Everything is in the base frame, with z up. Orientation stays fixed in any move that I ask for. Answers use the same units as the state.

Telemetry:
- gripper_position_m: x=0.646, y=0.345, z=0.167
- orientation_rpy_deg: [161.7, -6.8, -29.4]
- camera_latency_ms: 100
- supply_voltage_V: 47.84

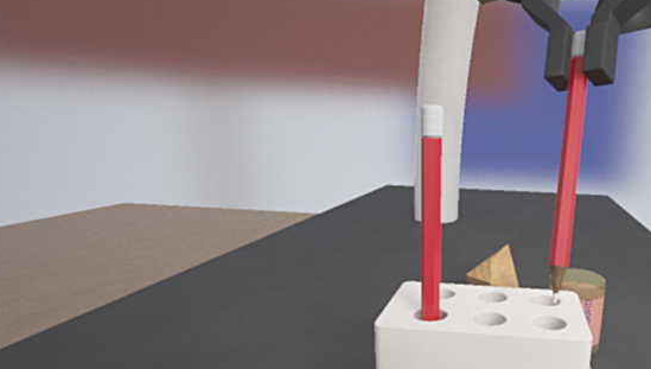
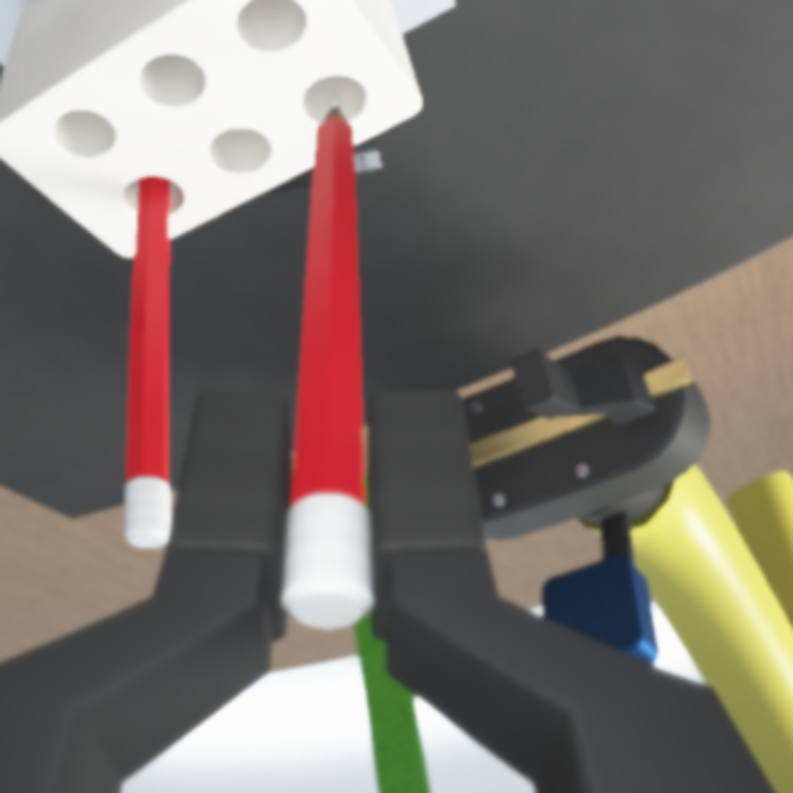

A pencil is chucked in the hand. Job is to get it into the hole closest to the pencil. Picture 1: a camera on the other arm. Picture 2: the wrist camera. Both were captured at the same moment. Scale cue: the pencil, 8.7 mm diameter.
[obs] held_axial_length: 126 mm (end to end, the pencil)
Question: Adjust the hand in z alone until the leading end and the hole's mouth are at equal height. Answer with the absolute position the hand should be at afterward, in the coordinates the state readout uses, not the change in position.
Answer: x=0.646, y=0.345, z=0.160
